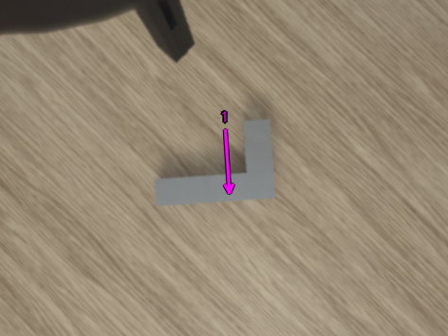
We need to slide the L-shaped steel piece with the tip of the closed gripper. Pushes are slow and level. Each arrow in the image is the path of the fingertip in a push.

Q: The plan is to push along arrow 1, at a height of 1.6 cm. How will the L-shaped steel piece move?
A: It slides along with almost no turn.

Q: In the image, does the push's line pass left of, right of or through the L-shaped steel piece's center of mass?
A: Through it

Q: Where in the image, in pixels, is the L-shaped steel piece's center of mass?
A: [228, 175]

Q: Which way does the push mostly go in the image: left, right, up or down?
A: down
